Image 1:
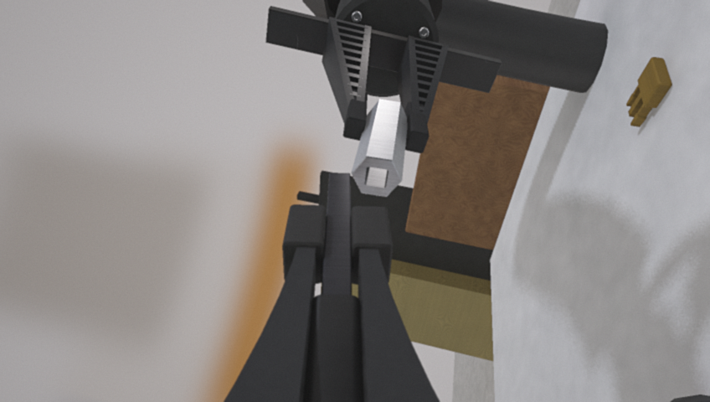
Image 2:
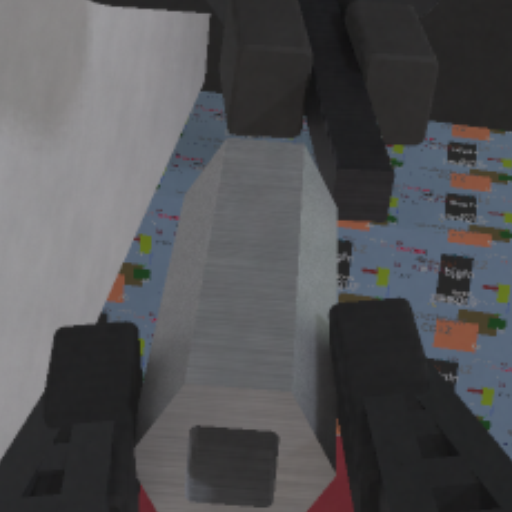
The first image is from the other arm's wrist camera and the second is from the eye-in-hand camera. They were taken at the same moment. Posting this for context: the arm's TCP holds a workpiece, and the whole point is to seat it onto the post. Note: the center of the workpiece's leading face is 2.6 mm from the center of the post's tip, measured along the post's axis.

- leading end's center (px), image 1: [376, 177]
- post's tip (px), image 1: [339, 182]
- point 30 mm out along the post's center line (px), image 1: [340, 140]
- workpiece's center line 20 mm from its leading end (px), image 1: [382, 146]
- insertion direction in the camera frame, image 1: [0.02, 0.53, -0.85]
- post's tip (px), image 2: [362, 195]
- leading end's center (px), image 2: [261, 199]
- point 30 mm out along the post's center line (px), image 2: [415, 381]
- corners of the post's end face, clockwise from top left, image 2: [337, 168], [395, 171], [386, 222], [328, 219]
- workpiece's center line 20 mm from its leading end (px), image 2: [249, 303]
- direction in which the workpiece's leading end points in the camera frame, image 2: [0.00, -0.27, 0.96]
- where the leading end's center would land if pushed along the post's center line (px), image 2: [258, 186]
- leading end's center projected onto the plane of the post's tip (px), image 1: [376, 181]
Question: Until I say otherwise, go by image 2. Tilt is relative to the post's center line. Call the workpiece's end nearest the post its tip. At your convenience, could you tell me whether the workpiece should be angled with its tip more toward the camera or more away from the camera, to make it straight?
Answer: Toward
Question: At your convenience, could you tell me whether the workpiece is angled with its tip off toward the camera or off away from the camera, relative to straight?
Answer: Away
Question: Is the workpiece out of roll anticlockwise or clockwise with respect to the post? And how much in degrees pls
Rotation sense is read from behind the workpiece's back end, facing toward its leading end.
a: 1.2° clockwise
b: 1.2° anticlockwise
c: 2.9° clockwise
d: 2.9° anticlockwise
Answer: d
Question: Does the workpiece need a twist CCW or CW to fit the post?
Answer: It needs a 2.9° twist CW.
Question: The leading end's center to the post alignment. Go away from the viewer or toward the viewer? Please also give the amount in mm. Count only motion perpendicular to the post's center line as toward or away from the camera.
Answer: 4.1 mm away
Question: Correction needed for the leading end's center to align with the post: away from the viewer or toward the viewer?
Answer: away
